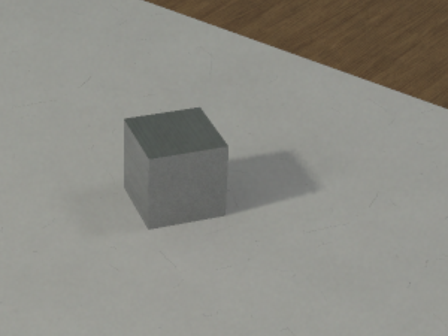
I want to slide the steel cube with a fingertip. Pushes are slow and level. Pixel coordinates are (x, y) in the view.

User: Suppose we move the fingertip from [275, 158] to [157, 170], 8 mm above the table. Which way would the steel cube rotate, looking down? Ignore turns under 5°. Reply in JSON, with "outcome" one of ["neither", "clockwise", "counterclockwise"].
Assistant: {"outcome": "counterclockwise"}

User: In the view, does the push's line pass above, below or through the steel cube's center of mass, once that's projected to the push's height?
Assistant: Above it

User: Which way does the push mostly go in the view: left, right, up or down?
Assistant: left
